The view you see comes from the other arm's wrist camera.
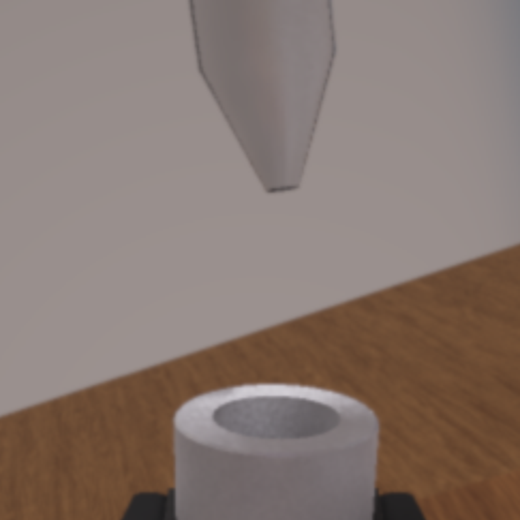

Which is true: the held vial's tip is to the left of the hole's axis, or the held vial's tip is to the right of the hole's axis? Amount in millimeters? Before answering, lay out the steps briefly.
Tip at (282, 189), hole at (276, 416)
Gap along the axis ≈ 30.0 mm
Pushed straight in, it lands at (276, 416)
Its miss has a component of 0.3 px to the right
Scale that way ≈ 7.32 px/mm
Offset = 0.3 / 7.32 = 0.0 mm
So: 0.0 mm

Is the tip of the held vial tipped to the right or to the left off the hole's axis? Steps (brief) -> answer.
Tip at (282, 189)
10 mm back along its center line: (272, 104)
If it were straight, that would be at (284, 103)
The difference has a component of 12.2 px to the left
At about 8.25 px/mm, that's 12.2 / 8.25 = 1.5 mm
Its rear end leans asin(1.5 / 10) = 9° that way, so its tip points to the right
So: Right

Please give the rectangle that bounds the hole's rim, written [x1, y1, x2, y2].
[212, 395, 340, 439]

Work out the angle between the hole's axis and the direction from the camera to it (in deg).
70
